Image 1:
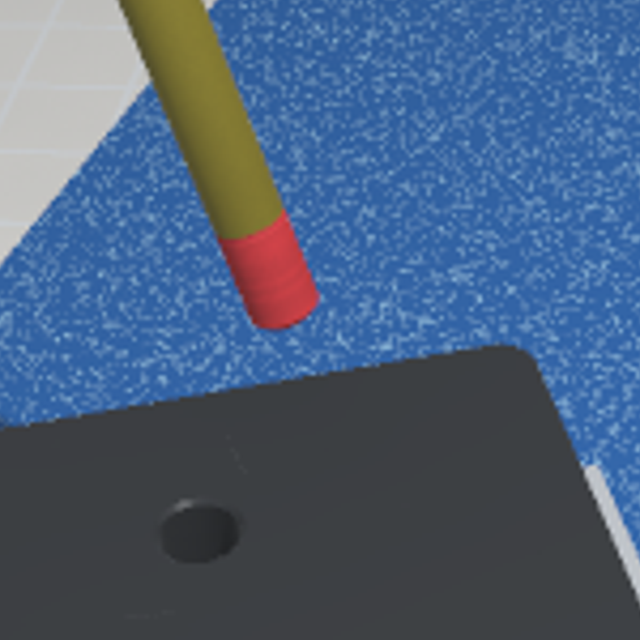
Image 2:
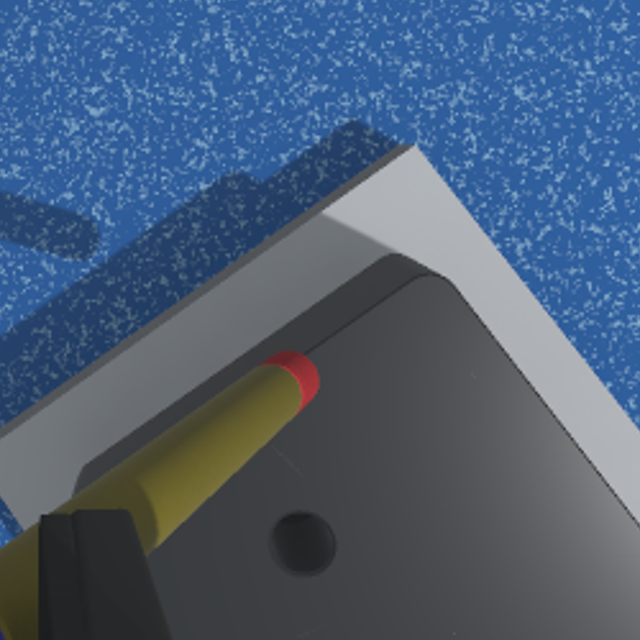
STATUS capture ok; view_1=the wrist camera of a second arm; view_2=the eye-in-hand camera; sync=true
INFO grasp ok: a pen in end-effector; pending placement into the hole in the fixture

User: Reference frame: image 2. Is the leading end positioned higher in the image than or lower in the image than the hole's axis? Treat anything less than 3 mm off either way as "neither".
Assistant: higher

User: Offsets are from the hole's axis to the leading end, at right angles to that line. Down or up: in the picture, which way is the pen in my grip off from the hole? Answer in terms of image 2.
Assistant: up

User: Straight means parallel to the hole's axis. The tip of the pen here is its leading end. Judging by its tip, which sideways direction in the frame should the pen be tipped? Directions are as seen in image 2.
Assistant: Left

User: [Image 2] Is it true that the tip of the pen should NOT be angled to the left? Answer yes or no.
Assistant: no
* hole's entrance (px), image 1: [198, 530]
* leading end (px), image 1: [287, 314]
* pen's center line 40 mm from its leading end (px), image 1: [170, 25]
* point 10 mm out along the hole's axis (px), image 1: [189, 465]
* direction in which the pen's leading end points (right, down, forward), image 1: [0.35, 0.80, 0.48]
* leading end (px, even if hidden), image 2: [291, 377]
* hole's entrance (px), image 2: [301, 543]
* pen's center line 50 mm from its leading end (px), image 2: [206, 448]
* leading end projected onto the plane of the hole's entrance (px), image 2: [287, 366]
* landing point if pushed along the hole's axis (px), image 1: [293, 377]
